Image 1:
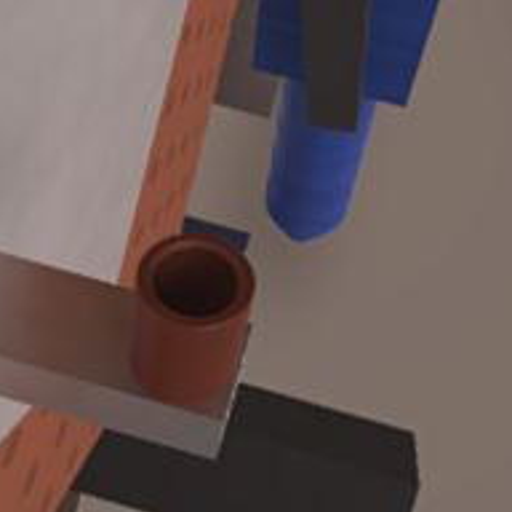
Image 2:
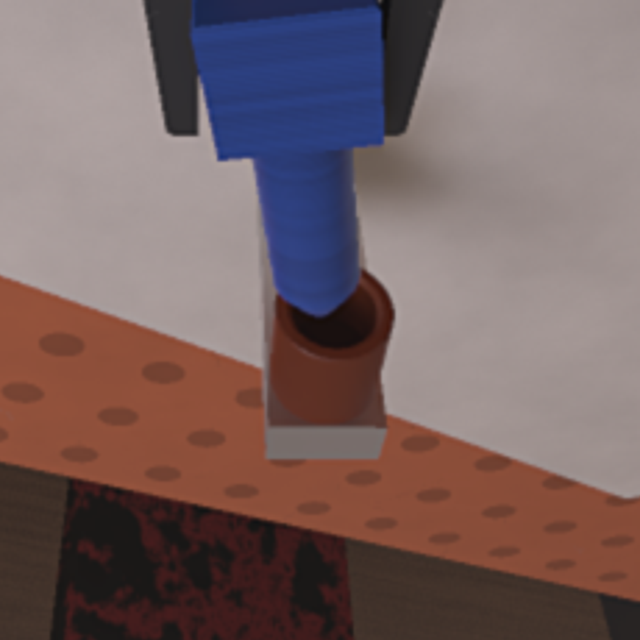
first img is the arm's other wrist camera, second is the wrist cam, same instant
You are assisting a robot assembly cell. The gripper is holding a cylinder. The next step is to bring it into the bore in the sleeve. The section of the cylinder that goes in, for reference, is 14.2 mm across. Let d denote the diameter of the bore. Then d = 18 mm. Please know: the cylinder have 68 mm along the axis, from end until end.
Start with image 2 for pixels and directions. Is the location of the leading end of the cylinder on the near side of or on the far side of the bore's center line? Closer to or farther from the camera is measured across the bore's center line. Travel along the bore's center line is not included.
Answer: Near side
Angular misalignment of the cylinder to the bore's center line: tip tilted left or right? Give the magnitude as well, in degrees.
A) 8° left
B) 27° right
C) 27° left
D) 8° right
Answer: D
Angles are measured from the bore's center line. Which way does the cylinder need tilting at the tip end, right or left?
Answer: Left
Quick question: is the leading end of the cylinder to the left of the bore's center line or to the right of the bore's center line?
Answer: Left
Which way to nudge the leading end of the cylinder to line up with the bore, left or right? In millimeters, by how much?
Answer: 2.9 mm right
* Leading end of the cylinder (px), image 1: [299, 230]
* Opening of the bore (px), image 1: [196, 277]
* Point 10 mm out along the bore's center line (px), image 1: [201, 245]
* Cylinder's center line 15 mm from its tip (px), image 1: [311, 178]
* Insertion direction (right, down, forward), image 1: [-0.17, 0.76, 0.63]
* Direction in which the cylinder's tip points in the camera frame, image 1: [-0.12, 0.67, 0.73]
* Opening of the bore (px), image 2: [334, 308]
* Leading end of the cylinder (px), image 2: [319, 302]
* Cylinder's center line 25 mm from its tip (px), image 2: [308, 206]
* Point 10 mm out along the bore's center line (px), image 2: [339, 280]
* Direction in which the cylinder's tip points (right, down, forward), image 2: [0.14, 0.68, 0.72]
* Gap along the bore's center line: 29.2 mm
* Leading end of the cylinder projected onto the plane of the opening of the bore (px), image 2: [307, 387]
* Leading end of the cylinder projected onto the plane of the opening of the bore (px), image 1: [273, 327]
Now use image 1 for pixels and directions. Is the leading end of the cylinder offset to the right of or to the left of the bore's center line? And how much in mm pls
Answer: 17.5 mm right
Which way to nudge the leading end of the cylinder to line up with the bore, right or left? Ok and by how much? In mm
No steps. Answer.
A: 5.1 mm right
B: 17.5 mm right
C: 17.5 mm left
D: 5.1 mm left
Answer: C
